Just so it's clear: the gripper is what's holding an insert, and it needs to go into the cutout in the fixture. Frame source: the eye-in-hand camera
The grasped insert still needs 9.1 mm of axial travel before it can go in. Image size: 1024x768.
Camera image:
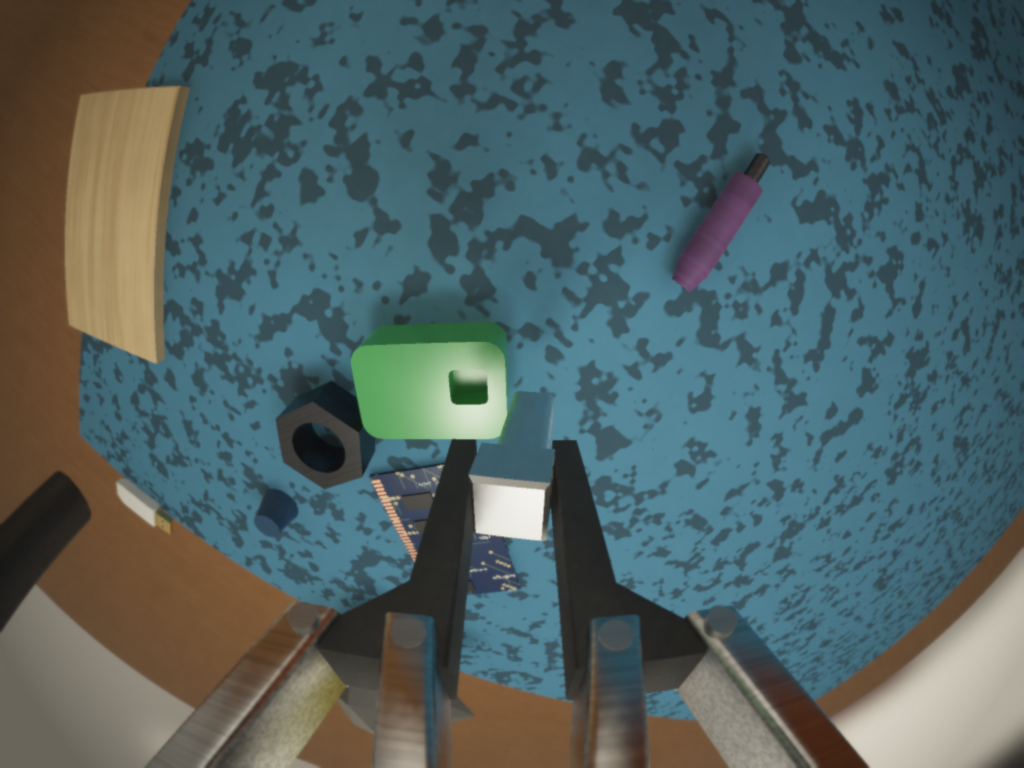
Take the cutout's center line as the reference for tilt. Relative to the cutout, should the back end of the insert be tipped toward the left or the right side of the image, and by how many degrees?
Toward the right side, 8.3 degrees
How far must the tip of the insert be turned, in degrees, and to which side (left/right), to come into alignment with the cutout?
8.3 degrees, left
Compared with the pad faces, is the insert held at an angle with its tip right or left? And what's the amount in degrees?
8.5° right
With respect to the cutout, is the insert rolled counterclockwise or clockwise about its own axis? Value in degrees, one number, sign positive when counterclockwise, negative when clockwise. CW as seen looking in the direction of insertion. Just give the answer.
-1.8
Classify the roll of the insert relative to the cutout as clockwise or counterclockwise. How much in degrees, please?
1.8° clockwise
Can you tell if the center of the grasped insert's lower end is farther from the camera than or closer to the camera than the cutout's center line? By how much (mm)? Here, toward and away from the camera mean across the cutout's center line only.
0.6 mm farther
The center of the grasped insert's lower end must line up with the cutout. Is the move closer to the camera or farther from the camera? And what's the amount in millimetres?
0.6 mm closer
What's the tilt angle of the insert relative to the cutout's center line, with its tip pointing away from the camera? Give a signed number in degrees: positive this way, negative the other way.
-1.2
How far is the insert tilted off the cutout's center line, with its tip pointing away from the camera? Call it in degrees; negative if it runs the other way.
-1.2
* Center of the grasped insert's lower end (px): [533, 409]
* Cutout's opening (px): [468, 387]
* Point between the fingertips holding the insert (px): [514, 464]
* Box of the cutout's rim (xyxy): [447, 369, 488, 405]
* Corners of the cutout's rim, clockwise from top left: [447, 370], [486, 369], [488, 404], [450, 405]
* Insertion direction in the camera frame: [0.01, -0.41, 0.91]
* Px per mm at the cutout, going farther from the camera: 3.1
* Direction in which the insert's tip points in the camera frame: [0.15, -0.41, 0.90]
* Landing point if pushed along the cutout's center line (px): [532, 394]
